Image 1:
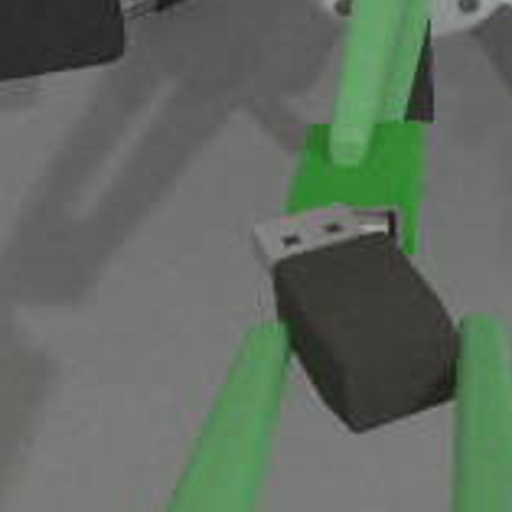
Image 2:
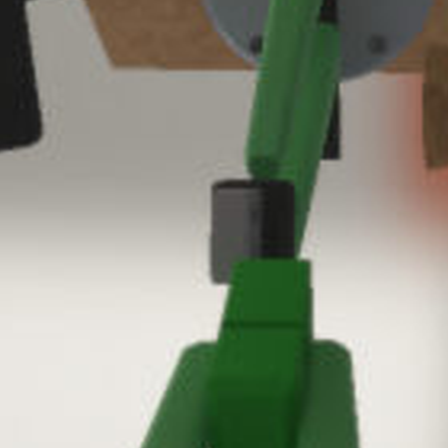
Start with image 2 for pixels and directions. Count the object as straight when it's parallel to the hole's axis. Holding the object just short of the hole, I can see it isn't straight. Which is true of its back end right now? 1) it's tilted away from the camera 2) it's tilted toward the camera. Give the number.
1
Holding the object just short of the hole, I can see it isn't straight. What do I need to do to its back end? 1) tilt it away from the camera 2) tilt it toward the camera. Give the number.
2
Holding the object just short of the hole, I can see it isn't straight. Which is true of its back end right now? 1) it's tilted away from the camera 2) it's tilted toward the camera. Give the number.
1
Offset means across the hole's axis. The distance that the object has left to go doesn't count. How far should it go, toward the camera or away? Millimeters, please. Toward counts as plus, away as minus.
-3 mm
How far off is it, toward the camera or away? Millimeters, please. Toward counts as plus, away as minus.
+3 mm
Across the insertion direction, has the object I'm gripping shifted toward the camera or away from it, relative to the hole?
It has shifted toward the camera.
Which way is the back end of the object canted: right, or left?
It's canted right.
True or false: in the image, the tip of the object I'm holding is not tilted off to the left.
False
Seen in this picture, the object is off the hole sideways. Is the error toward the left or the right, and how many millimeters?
Toward the left, 8 mm
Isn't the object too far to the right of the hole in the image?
No
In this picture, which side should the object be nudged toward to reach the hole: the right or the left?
It should be nudged toward the right.
